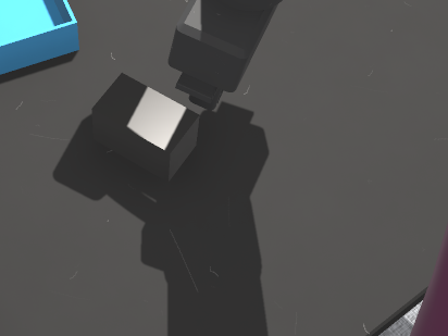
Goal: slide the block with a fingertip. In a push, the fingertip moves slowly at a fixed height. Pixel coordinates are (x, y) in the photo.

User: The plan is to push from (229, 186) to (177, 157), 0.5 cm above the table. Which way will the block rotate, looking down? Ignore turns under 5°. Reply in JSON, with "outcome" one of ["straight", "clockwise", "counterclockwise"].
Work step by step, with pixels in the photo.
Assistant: In the photo, it goes mostly left.
The center of mass is at (145, 127). Projected to the push's height, it's at (144, 138).
The push's line passes through the center of mass.
Pushing left, through the center of mass, slides it with almost no turn.
Answer: {"outcome": "straight"}
